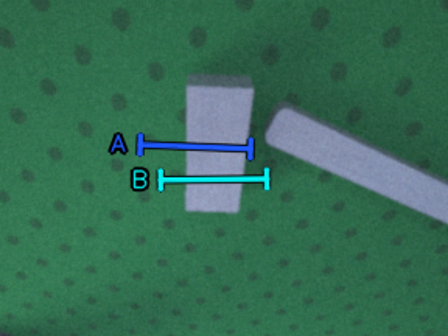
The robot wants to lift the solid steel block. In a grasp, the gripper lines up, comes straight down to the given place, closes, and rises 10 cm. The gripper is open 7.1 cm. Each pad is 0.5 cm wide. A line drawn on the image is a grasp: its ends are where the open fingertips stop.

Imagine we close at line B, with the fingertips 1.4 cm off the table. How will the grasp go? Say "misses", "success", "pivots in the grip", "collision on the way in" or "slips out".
success
